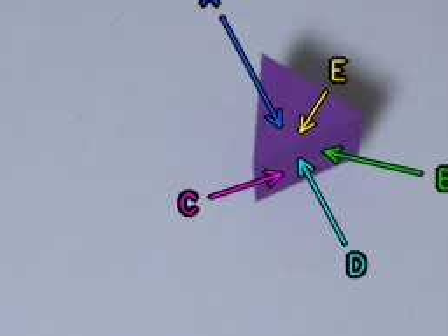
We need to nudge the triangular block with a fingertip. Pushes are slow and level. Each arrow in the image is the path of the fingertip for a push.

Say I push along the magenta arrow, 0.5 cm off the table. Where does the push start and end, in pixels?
From [210, 197] to [281, 174]

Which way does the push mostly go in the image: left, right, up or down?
right

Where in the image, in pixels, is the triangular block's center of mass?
[292, 131]

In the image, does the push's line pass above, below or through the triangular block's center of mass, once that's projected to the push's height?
Below it

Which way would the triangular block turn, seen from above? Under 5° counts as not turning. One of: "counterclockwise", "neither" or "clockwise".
counterclockwise
